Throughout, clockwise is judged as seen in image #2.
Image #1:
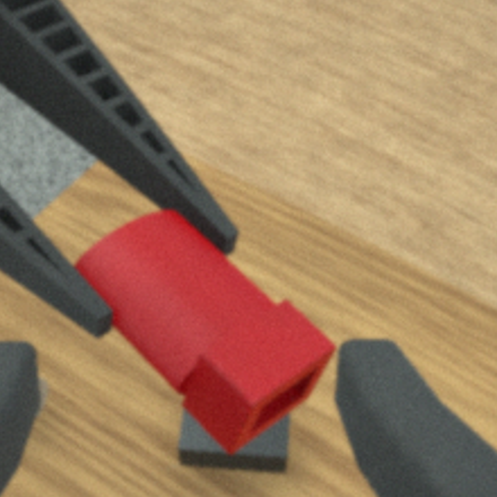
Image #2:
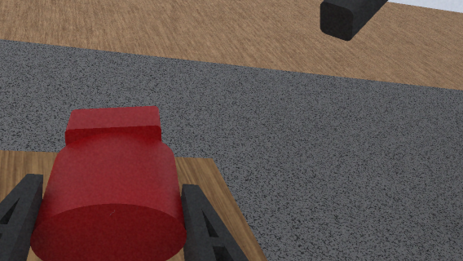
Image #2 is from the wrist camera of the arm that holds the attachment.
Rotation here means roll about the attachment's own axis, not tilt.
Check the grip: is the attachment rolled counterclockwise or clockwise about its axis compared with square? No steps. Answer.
counterclockwise
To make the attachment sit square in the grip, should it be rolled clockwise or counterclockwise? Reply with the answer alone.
clockwise
